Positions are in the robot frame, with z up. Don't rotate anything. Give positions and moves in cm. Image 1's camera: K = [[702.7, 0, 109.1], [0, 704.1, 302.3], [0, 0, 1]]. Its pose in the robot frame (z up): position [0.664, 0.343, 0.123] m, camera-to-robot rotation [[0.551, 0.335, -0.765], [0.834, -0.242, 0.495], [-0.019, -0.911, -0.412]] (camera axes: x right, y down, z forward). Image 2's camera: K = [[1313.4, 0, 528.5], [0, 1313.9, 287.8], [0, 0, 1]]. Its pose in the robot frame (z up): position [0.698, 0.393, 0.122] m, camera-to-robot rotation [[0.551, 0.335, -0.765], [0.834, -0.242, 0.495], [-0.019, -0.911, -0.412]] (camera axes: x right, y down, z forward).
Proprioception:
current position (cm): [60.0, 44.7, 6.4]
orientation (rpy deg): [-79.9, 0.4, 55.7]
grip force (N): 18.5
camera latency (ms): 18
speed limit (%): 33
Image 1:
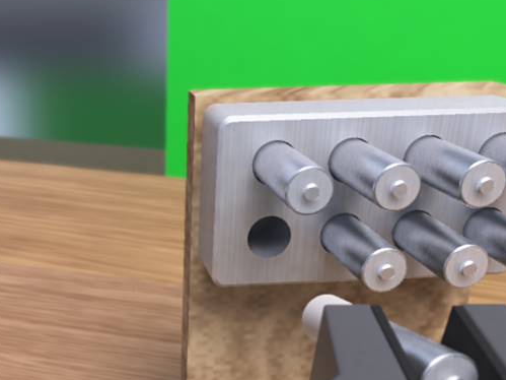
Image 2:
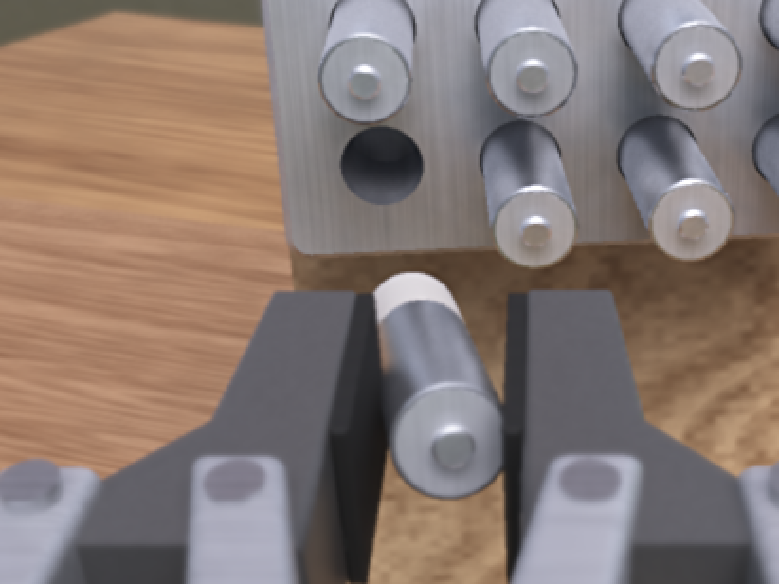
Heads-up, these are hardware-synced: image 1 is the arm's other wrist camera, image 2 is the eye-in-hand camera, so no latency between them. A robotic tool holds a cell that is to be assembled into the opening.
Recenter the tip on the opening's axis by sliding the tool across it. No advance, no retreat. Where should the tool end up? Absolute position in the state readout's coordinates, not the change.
[59.8, 44.4, 7.2]
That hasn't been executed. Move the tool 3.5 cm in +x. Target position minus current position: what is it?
[3.5, 0.0, 0.0]
